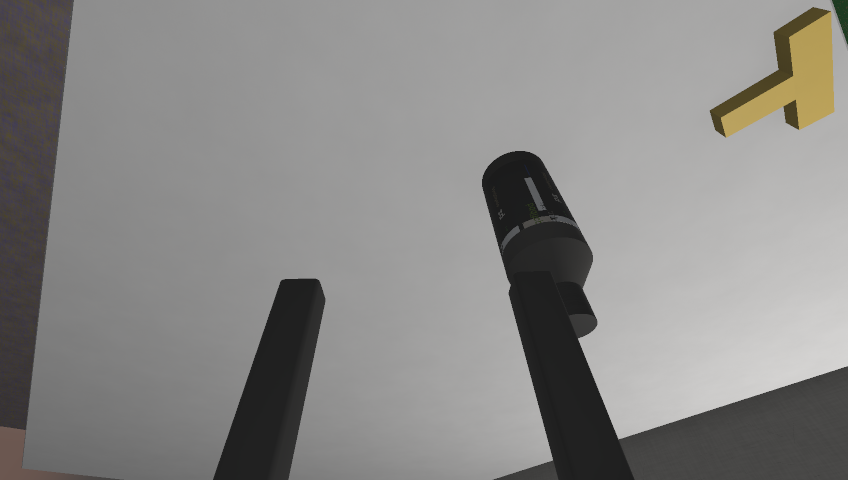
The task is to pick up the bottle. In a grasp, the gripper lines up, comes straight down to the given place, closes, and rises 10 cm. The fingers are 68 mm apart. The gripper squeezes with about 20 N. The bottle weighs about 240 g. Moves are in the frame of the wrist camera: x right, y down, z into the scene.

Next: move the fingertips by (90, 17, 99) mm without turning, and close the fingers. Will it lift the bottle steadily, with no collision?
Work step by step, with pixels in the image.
Open fingertips: (506, 294) and (611, 290)
Their height above the table: 131 mm
Way in: clear.
The fingers overlap it by 26 mm from their tips.
Width at the pads: 28 mm
Once gripped, the pads press on it head-on.
Weight: about 240 g
Center of mass: (532, 225), 0 mm horizontally from the middle of where it's gripped
The pads can hold that.
Answer: Yes

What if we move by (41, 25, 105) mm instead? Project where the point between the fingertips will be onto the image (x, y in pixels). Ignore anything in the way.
(481, 303)

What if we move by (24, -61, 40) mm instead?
(468, 148)

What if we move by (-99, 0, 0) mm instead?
(143, 287)

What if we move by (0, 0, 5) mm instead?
(417, 285)
